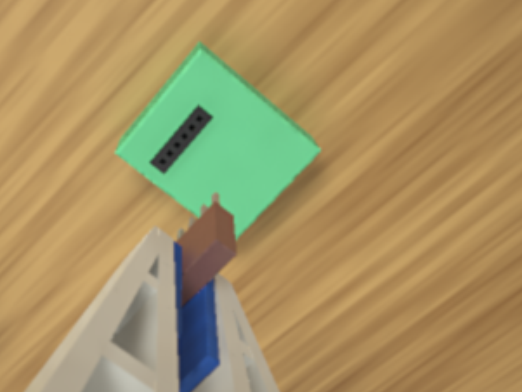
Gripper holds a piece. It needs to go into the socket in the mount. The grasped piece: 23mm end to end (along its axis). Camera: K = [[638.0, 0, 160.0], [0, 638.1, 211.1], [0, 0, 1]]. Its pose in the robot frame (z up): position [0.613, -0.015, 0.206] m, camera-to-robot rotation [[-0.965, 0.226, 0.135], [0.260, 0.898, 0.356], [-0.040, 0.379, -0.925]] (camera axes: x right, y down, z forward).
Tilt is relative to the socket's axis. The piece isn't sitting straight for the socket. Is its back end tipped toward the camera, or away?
Away
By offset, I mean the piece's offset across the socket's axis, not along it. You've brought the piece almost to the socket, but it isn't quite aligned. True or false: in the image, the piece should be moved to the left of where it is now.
True
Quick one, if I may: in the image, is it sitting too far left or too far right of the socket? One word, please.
right
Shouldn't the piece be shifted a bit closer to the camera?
No
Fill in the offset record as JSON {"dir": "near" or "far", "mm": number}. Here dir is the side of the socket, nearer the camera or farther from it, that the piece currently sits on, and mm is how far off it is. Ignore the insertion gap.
{"dir": "near", "mm": 2.7}
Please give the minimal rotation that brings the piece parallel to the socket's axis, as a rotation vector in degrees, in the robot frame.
[4, -3, 0]
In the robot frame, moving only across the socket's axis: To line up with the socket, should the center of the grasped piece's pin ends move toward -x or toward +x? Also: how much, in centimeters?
0.26 cm +x
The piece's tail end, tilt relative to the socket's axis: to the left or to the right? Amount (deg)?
1 degree left
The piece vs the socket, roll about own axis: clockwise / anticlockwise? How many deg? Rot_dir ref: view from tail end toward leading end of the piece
0 degrees
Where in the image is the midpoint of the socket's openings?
[180, 140]
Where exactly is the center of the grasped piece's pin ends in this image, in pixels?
[186, 225]
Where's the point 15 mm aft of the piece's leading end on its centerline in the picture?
[184, 264]
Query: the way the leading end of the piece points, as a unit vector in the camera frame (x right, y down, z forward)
[0.07, -0.45, 0.89]
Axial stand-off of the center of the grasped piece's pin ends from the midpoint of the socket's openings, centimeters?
7.02 cm
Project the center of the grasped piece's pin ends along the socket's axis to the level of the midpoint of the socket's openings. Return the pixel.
[187, 132]
